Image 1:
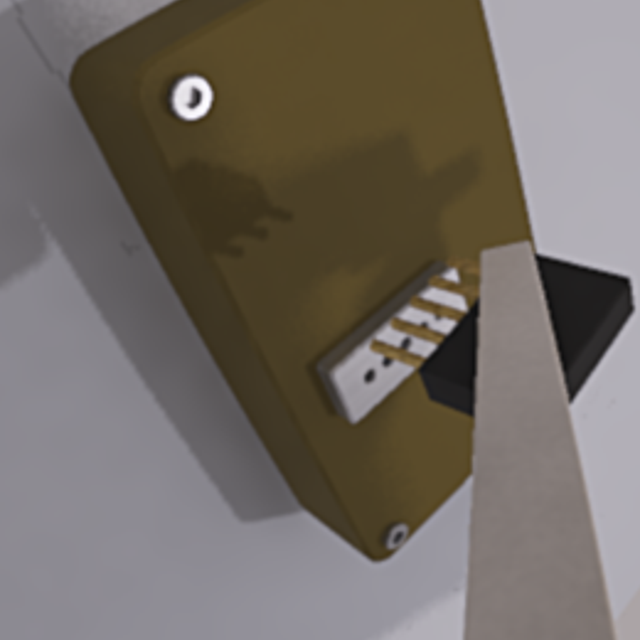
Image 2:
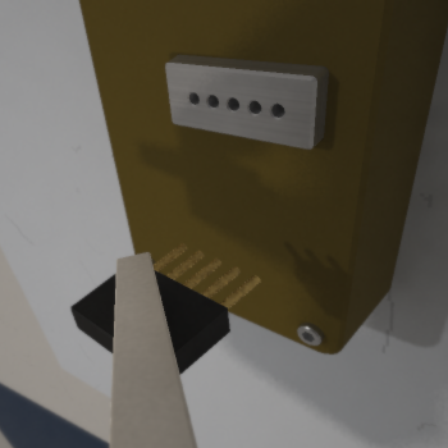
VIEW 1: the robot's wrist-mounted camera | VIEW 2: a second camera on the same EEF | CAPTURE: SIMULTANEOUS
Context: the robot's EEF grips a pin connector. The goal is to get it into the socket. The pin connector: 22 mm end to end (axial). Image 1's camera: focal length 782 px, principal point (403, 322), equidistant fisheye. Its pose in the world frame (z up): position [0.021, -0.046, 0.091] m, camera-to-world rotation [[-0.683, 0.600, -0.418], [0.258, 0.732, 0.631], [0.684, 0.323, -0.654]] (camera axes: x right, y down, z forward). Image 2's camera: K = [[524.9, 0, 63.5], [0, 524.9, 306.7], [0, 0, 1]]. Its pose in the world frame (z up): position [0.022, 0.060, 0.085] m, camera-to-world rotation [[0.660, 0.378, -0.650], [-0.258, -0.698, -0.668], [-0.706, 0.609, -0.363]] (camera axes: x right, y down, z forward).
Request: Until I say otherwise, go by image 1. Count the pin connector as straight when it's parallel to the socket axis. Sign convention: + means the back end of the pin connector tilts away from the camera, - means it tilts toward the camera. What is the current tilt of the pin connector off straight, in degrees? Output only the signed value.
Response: +3

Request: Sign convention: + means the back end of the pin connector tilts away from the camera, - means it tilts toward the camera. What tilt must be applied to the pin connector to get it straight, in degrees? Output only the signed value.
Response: -3

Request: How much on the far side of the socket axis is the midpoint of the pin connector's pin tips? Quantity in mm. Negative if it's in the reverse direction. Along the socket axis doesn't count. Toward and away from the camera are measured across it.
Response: -17.8

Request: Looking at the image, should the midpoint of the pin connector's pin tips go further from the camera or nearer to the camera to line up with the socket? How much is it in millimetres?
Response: 17.8 mm further

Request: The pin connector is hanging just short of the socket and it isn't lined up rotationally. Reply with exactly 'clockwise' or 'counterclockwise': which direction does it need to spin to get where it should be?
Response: clockwise

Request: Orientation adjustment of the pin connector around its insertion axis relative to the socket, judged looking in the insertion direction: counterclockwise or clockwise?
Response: clockwise

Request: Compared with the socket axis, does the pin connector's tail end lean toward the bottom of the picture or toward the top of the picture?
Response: Up

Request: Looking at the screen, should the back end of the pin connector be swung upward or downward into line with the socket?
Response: downward

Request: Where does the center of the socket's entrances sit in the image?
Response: (406, 344)

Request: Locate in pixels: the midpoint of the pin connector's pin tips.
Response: (414, 301)

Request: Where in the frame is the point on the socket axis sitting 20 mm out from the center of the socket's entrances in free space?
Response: (519, 400)

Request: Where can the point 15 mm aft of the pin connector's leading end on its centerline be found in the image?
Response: (531, 338)

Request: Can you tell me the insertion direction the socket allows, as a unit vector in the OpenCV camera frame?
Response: [-0.68, -0.32, 0.65]

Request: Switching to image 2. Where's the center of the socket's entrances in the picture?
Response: (232, 105)

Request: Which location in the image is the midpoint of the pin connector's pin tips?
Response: (218, 261)

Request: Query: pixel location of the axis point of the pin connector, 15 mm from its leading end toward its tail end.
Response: (146, 319)

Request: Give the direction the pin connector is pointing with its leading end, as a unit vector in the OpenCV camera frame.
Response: [0.77, -0.57, 0.29]

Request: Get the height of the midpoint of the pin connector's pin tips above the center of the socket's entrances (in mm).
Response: 13.4

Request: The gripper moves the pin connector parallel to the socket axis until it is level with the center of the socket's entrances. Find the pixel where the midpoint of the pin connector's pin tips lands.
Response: (267, 214)

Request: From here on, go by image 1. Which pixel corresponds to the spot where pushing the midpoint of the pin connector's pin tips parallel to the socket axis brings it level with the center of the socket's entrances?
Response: (336, 267)
